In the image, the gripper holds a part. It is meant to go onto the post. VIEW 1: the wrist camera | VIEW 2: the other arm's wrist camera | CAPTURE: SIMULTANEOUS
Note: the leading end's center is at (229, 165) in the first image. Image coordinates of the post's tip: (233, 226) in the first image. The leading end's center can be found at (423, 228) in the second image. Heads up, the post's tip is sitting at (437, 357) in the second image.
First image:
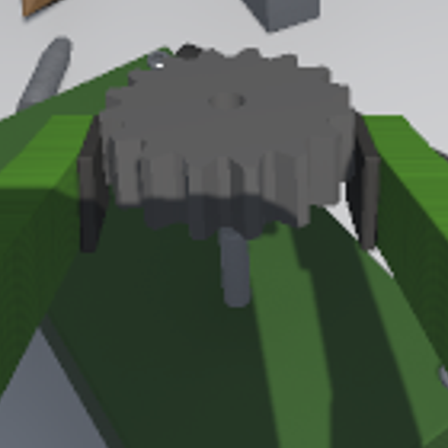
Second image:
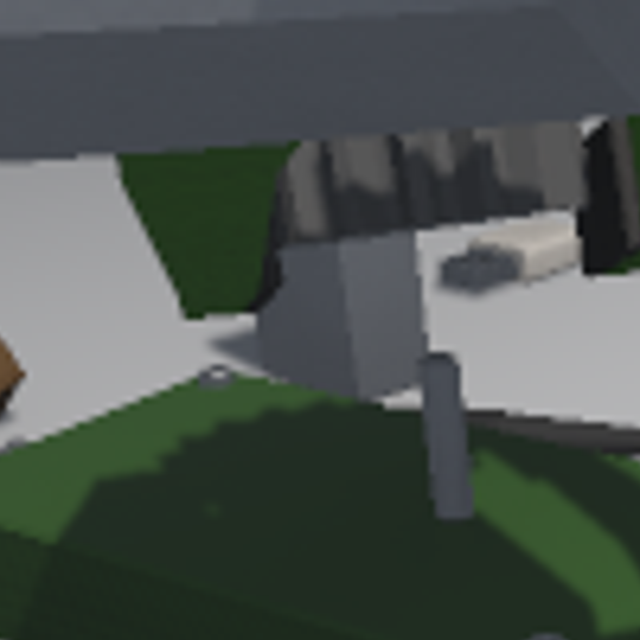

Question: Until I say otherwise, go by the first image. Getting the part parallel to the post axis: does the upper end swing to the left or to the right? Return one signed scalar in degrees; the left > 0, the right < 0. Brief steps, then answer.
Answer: Leading end at (229, 165)
10 mm back along its center line: (227, 112)
If it were straight, that would be at (226, 123)
The difference has a component of 1.2 px to the right
At about 6.18 px/mm, that's 1.2 / 6.18 = 0.2 mm
Its upper end leans asin(0.2 / 10) = 1° that way, so its leading end points to the left
=> +1

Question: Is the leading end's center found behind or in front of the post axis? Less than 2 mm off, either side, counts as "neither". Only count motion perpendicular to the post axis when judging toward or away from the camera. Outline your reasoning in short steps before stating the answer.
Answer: The first image: leading end at (229, 165), post at (233, 226)
The second image: leading end at (423, 228), post at (437, 357)
Let g be the gap along the axis, d the offset away from the first image's camera, and s the offset to the right in the first image
s ≈ 0.0 mm
In the first image it looks 9.9 mm out along the axis: 0.63 g + 0.78 d = 9.9
In the second image it looks 15.2 mm out along the axis: 0.95 g + 0.3 d + 0.09 s = 15.2
Solving: g = 16.1 mm, d = -0.3 mm
=> neither

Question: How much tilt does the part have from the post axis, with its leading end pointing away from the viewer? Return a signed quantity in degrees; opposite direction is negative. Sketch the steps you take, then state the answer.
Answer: If it were straight, the part would be seen about 42° from end-on
It's seen about 58° from end-on
Its upper end leans 58 - 42 = 16° away from the viewer, so its leading end points toward the viewer
=> -16

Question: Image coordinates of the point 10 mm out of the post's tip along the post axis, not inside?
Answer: (230, 188)

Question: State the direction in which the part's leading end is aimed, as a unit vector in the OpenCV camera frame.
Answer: [0.04, 0.93, 0.37]

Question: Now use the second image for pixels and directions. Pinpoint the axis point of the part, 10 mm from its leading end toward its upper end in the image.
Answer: (408, 142)

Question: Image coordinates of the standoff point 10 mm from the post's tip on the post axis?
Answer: (428, 278)

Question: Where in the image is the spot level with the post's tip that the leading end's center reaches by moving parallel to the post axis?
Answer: (438, 358)

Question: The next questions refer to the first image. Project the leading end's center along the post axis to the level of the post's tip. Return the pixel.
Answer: (233, 227)
